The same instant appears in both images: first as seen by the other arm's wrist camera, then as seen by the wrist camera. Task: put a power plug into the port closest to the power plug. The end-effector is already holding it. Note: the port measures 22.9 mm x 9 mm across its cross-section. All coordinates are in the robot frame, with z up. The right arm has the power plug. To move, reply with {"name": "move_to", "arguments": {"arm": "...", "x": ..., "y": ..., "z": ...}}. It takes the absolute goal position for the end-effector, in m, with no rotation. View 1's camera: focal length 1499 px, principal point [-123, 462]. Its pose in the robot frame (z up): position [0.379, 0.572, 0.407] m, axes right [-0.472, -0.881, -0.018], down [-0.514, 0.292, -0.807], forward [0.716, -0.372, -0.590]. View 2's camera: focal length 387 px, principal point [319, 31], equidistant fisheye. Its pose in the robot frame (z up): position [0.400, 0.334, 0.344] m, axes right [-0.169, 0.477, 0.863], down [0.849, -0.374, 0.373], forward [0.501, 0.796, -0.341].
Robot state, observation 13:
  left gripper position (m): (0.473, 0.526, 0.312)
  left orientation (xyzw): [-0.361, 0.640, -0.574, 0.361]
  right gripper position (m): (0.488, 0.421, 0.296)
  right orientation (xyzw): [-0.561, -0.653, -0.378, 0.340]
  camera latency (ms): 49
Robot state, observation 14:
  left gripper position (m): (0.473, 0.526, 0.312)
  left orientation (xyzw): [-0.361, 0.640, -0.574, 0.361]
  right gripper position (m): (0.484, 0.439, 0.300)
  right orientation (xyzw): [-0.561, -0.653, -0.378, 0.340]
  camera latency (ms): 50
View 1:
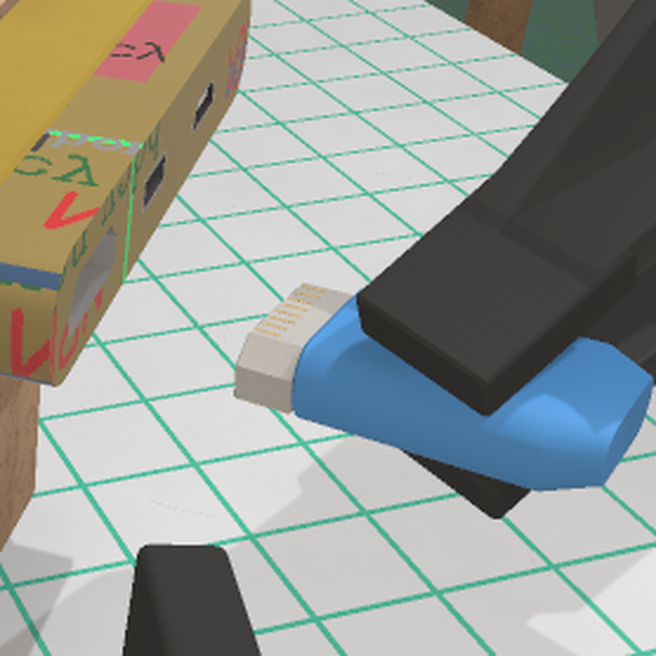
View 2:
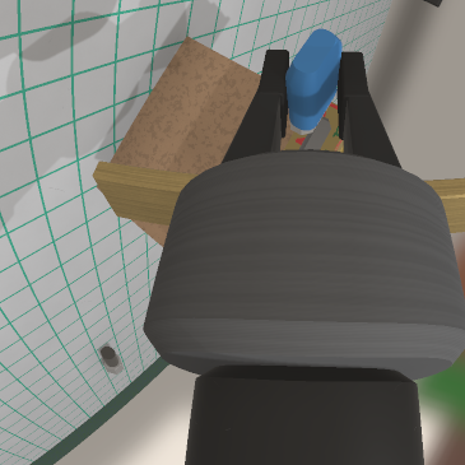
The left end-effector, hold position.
{"name": "move_to", "arguments": {"arm": "left", "x": 0.473, "y": 0.526, "z": 0.312}}

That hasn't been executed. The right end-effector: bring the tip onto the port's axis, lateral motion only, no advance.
{"name": "move_to", "arguments": {"arm": "right", "x": 0.488, "y": 0.433, "z": 0.299}}
